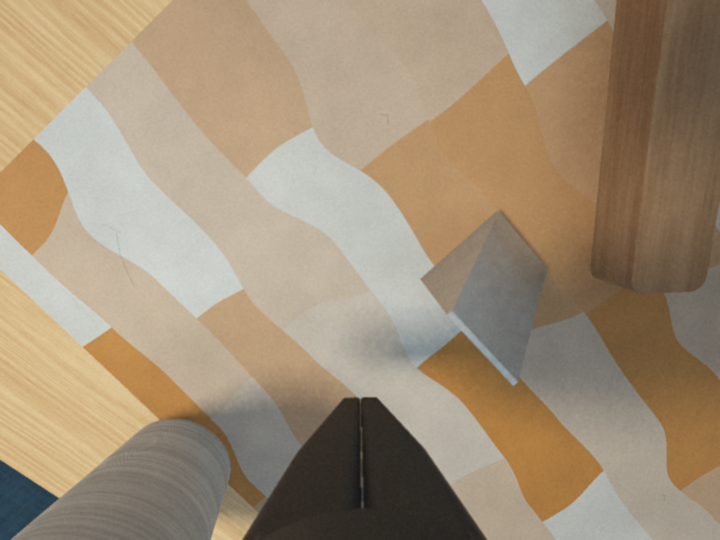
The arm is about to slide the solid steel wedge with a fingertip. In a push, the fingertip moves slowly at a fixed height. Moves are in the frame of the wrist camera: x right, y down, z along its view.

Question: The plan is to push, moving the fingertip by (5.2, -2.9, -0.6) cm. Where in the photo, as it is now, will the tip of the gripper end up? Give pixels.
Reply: (501, 328)

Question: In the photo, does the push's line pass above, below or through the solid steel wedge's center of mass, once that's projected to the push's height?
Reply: Below it

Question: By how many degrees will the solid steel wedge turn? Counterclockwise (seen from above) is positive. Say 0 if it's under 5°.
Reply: 41

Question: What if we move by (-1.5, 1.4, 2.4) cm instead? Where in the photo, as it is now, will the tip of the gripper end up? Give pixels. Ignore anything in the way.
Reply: (328, 412)

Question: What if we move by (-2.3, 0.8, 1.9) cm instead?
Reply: (307, 402)
